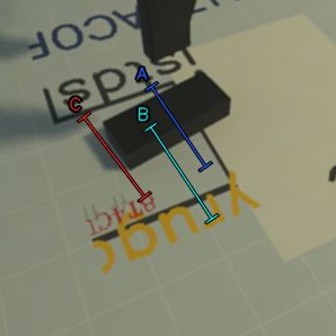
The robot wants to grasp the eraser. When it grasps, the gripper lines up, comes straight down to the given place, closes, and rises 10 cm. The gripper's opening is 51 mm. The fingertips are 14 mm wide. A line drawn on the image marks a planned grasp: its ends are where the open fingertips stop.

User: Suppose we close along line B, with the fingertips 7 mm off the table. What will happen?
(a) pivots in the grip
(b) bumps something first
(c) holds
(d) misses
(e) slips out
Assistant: b
